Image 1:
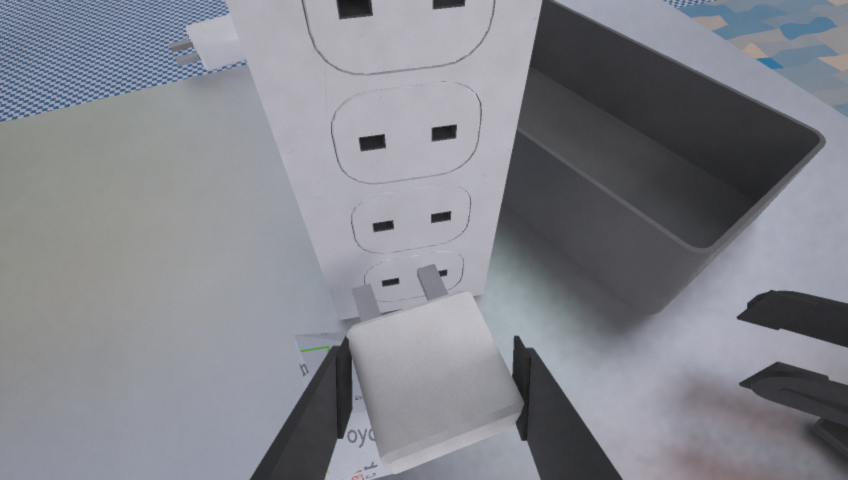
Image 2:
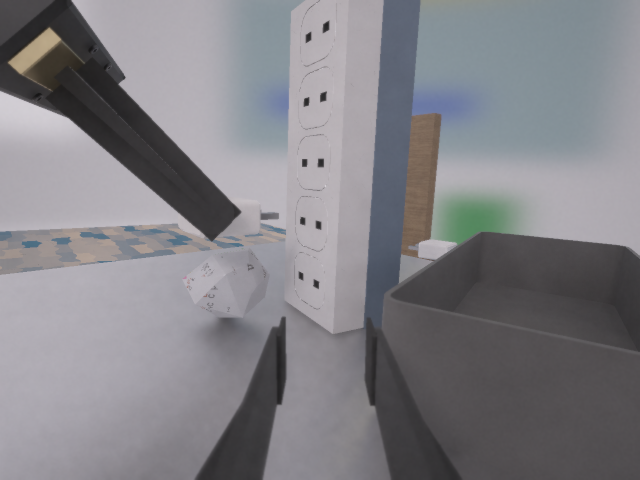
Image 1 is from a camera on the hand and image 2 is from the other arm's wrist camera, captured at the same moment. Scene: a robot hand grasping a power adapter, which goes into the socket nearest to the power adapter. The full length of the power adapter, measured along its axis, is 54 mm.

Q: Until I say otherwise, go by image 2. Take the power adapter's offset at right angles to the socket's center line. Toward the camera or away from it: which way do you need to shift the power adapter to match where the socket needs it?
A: Toward
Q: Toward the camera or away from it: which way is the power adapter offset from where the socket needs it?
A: Away
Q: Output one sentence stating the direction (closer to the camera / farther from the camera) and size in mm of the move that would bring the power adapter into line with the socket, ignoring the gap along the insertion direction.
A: Move it 10.1 mm closer to the camera.
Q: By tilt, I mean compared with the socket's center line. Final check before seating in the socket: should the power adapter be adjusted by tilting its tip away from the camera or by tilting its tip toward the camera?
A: It should be adjusted by tilting its tip 8.6° toward the camera.
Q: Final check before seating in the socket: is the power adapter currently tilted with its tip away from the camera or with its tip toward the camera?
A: It is tilted with its tip 8.6° away from the camera.
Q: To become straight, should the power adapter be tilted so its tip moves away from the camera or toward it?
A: It should be tilted so its tip moves toward the camera.
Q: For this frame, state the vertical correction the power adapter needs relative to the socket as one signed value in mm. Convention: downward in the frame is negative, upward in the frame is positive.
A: -7.1 mm
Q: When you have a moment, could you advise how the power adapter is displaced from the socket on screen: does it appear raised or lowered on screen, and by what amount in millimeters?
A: Raised, 7.1 mm
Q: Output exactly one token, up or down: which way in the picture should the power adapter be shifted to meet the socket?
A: down
